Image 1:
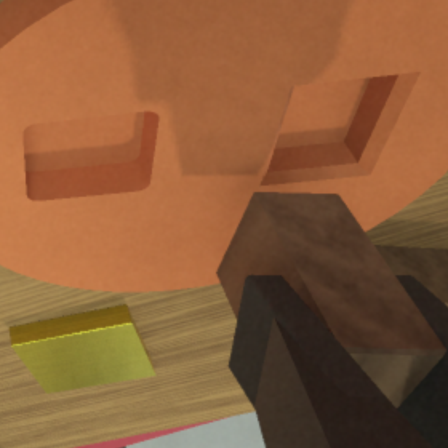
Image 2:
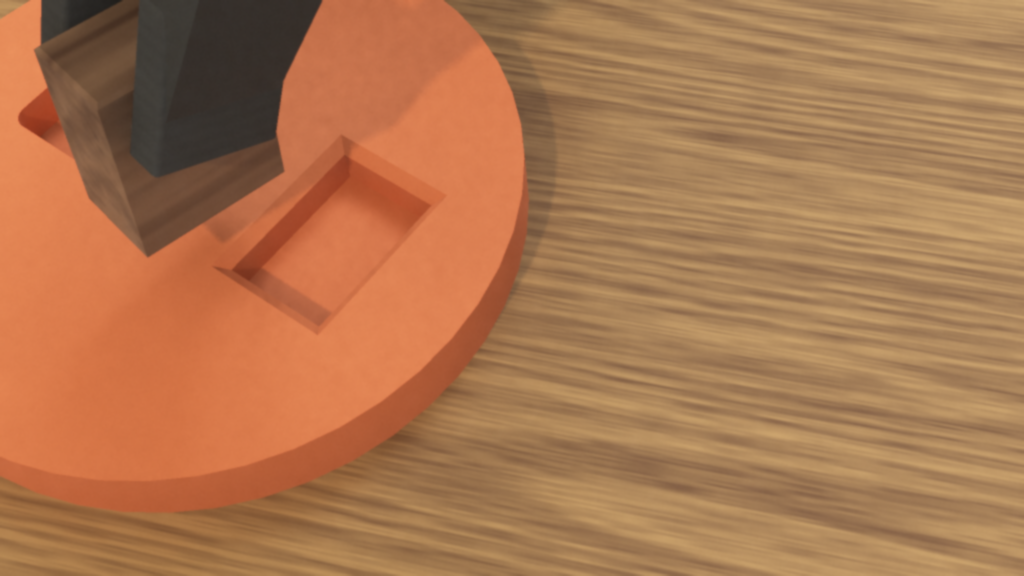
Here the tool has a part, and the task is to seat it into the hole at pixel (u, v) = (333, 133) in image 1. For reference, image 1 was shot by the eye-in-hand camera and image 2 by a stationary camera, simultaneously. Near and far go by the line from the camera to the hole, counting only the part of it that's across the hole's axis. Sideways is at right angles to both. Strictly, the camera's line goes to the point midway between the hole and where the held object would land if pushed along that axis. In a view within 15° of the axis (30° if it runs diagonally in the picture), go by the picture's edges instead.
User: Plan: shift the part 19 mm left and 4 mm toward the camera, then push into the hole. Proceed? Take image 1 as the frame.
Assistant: No. That move goes the wrong way. Swing the part's rear end 3 deg left and 6 deg away from the camera, pivoting on its leading end. Twist it 10 deg counterclockwise, as seen from its rear end. Move the part 19 mm right and 4 mm toward the camera. Then slide it straight in.
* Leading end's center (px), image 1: [272, 233]
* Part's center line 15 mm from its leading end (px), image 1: [310, 301]
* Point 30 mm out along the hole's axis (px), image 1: [425, 272]
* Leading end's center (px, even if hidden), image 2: [188, 187]
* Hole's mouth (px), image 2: [330, 230]
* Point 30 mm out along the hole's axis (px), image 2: [291, 109]
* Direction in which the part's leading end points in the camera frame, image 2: [0.01, 0.62, 0.79]
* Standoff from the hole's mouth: 14 mm
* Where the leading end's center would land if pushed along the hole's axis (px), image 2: [210, 238]
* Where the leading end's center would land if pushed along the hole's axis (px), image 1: [244, 177]
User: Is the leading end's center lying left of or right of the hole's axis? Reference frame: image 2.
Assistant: Left
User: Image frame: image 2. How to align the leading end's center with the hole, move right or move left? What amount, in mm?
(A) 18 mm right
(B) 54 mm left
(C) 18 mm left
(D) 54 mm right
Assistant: A
